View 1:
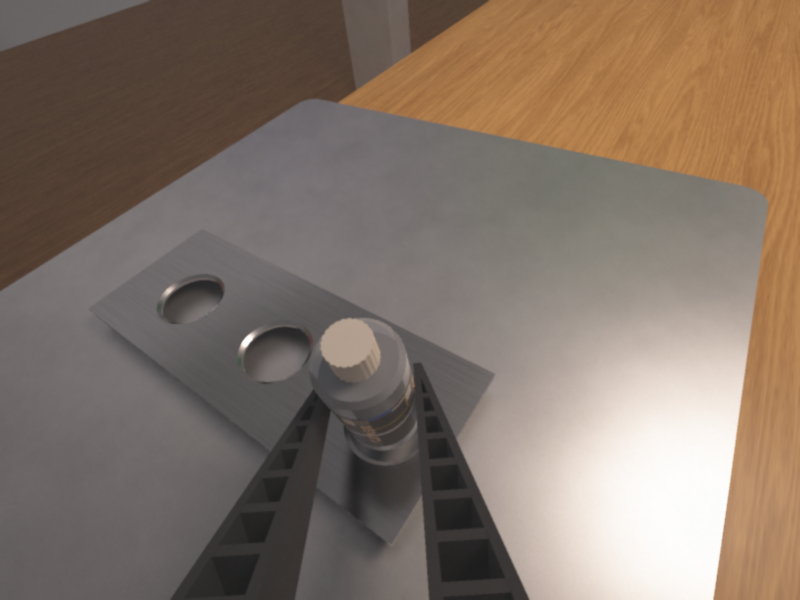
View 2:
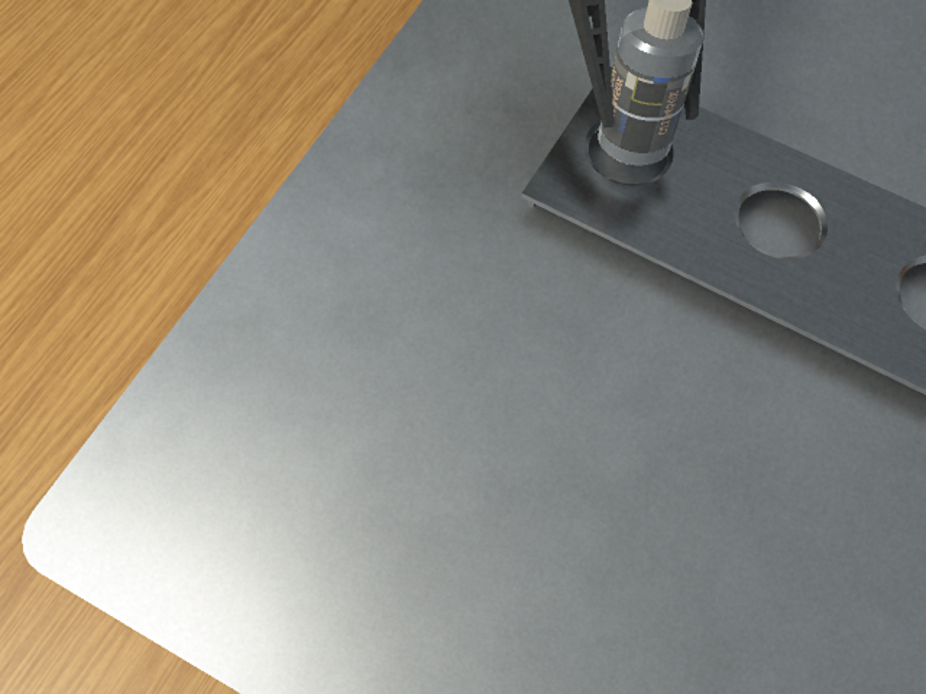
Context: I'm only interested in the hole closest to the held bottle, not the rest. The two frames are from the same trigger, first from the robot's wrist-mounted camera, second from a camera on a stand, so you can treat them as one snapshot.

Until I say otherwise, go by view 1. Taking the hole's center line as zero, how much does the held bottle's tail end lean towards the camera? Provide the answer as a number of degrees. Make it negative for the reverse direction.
9
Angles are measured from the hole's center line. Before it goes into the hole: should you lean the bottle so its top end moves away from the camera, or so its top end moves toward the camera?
away
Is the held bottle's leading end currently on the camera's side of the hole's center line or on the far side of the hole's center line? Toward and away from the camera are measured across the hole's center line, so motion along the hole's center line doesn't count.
Far side
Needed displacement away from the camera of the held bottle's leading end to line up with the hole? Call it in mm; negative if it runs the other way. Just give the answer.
-1.0
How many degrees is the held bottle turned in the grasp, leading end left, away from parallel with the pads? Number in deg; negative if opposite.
-3
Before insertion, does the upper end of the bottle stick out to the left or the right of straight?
left
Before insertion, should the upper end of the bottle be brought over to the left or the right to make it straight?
right
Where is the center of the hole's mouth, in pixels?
[387, 420]
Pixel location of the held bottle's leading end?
[384, 413]
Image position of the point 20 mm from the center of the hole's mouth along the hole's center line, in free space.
[382, 397]
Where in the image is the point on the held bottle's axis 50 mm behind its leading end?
[361, 369]
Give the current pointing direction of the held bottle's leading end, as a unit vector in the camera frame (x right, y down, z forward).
[0.12, 0.52, 0.84]
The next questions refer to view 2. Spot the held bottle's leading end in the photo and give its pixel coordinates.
[633, 143]
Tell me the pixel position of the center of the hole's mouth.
[629, 149]
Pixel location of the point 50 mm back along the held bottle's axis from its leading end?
[659, 45]
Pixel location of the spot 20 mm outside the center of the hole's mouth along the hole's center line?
[638, 118]
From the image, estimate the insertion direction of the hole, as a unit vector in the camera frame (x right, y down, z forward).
[-0.02, 0.44, 0.90]
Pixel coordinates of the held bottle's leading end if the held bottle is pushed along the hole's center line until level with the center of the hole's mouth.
[631, 150]
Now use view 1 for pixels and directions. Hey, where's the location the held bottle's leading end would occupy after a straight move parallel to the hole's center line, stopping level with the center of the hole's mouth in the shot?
[385, 418]
